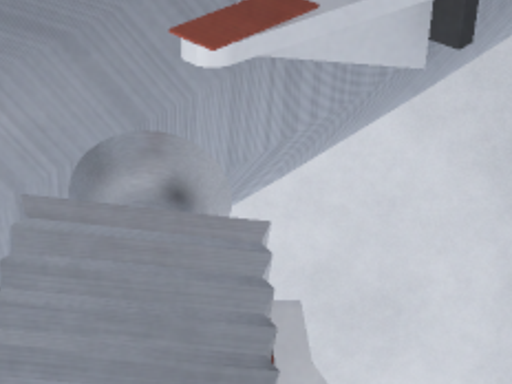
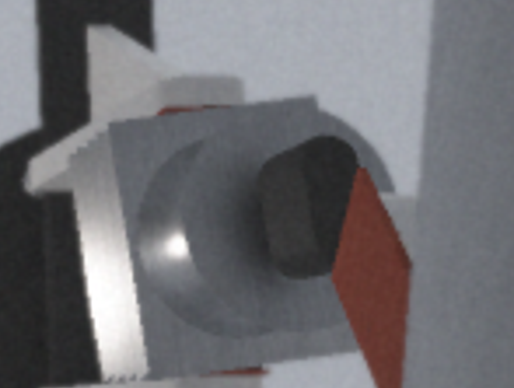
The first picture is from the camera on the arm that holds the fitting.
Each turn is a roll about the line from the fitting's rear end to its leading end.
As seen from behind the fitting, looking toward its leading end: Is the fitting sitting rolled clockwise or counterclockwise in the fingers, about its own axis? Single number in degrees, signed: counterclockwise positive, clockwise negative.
-7
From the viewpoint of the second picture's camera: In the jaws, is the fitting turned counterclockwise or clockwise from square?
Counterclockwise
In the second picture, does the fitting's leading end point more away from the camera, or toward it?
Toward
